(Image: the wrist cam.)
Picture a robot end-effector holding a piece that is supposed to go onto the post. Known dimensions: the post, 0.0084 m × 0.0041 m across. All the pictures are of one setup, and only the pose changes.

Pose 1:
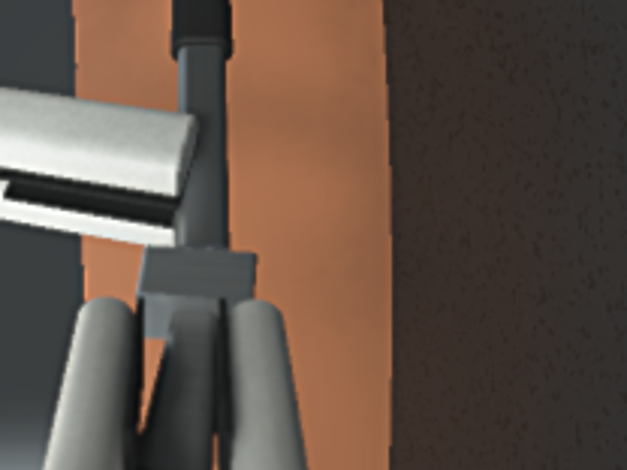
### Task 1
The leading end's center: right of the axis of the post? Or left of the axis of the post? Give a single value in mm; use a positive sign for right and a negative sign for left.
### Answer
-0.1
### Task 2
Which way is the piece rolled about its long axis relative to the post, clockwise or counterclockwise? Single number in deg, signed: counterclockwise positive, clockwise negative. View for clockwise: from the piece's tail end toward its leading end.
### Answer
0
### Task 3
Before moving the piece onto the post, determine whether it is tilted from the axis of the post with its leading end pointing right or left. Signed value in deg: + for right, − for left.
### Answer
5
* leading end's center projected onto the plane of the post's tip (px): [200, 253]
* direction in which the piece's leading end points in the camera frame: [0.15, -0.70, 0.70]

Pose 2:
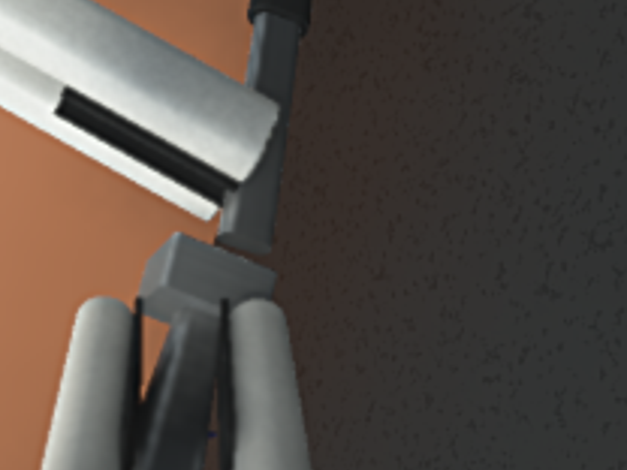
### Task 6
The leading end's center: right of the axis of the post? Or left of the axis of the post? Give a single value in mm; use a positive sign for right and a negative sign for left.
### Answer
-4.1
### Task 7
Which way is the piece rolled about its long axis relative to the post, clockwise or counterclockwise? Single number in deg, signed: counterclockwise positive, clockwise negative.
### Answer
-4
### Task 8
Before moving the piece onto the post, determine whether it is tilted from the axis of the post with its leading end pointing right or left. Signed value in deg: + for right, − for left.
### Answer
3
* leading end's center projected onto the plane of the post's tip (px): [217, 235]
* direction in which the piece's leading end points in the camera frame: [0.25, -0.78, 0.57]

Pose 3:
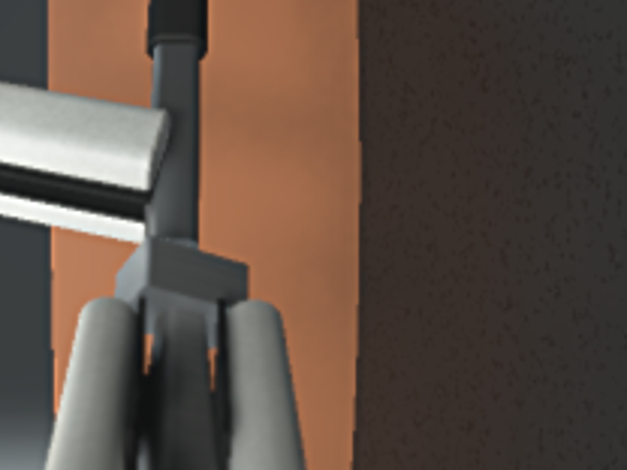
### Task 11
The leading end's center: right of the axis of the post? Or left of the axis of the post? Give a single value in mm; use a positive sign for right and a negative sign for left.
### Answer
1.6
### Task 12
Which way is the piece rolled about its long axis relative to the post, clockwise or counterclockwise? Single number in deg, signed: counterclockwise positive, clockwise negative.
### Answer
-26
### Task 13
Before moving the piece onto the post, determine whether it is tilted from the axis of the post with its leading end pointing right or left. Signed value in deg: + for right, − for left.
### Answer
0
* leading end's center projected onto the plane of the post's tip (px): [182, 242]
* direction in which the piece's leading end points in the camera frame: [0.05, -0.72, 0.69]

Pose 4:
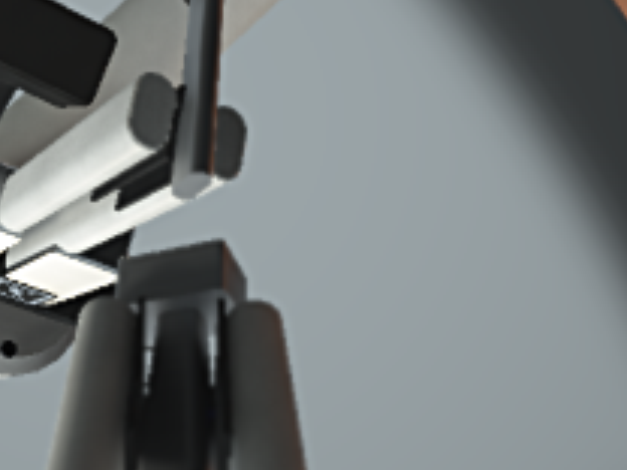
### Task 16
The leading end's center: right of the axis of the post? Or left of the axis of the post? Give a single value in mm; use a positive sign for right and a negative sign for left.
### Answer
-0.1
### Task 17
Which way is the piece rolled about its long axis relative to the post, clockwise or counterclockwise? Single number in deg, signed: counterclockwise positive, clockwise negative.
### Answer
-37
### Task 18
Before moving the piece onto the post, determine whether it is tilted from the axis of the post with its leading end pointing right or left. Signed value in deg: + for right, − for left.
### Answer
-3
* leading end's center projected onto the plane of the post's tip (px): [190, 186]
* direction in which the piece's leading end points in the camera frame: [0.05, -0.72, 0.69]

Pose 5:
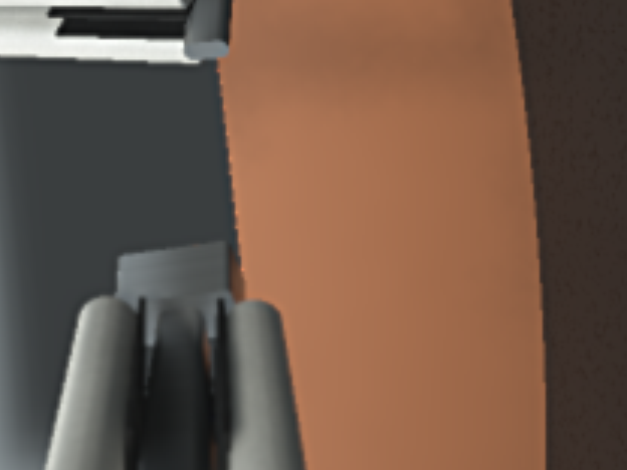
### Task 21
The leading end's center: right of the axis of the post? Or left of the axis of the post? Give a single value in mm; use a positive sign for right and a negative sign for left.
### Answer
0.1
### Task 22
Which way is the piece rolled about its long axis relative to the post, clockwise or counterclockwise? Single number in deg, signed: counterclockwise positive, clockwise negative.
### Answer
2
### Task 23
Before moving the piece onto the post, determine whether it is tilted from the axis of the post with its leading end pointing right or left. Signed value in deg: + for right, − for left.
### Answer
-4
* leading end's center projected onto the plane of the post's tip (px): [206, 50]
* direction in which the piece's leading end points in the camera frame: [0.05, -0.72, 0.69]

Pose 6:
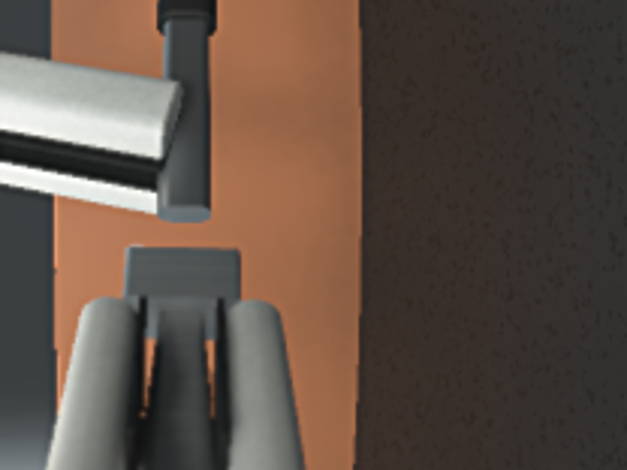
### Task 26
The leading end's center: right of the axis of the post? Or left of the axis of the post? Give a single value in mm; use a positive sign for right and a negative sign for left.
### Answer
0.0
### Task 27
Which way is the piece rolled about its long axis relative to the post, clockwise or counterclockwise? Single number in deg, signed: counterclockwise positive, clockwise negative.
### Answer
0
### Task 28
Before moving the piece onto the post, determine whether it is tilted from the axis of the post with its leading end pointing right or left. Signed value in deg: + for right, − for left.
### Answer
0
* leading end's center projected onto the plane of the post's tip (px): [183, 214]
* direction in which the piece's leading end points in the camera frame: [0.05, -0.72, 0.69]

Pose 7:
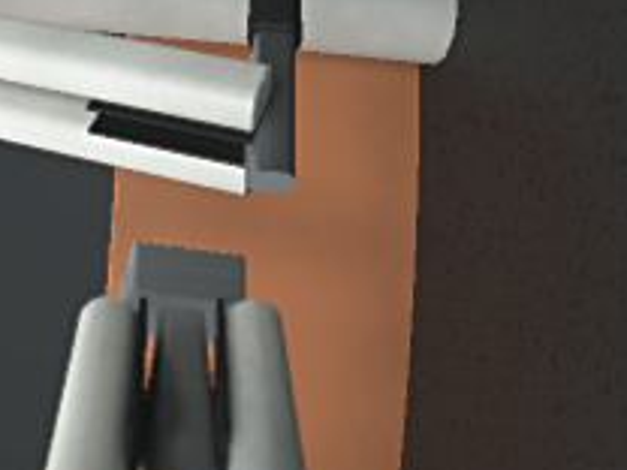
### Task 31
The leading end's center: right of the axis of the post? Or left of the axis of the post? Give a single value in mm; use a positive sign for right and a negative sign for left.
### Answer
-12.0
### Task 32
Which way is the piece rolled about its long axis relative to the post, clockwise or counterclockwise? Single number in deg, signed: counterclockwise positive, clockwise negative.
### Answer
-11
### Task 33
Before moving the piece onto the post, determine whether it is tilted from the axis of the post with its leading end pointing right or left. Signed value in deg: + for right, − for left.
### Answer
-5
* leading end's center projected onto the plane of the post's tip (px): [195, 176]
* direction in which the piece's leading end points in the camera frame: [0.05, -0.72, 0.69]

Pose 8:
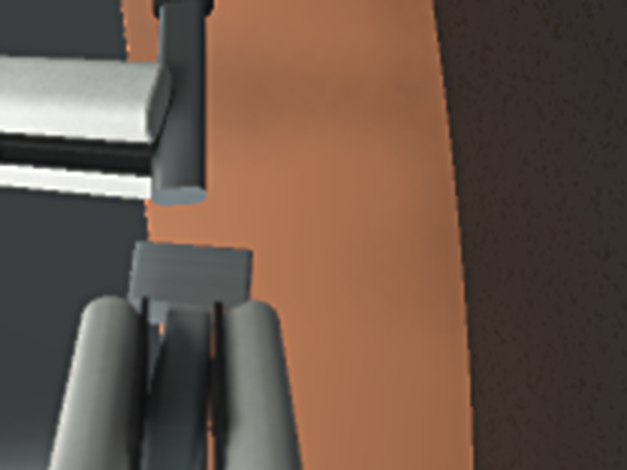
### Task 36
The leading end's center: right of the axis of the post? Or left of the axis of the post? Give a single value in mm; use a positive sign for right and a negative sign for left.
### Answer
2.7
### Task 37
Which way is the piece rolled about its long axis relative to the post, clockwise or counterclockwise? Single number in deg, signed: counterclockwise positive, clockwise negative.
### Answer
-5
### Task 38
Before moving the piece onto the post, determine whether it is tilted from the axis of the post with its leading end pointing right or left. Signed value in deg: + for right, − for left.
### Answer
5
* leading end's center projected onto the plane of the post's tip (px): [197, 200]
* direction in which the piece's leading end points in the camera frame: [0.13, -0.88, 0.46]
